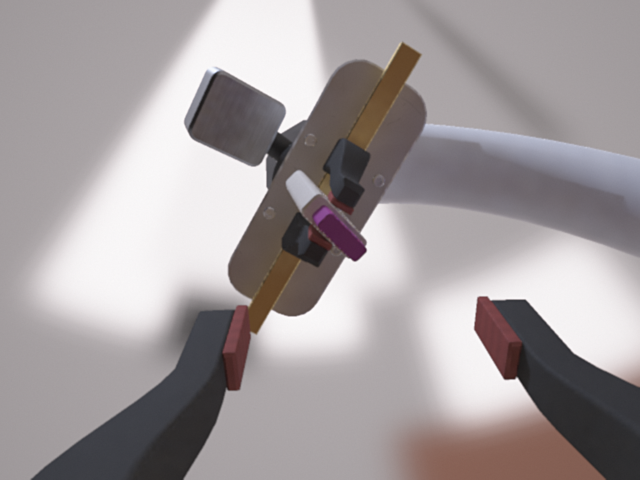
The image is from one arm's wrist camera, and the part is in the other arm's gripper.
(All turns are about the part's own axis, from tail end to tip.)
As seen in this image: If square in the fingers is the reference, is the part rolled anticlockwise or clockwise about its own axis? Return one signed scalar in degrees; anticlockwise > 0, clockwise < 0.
-16
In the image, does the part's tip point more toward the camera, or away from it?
Toward
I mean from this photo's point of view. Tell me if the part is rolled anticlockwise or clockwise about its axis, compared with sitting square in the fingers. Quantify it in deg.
Clockwise, 16°
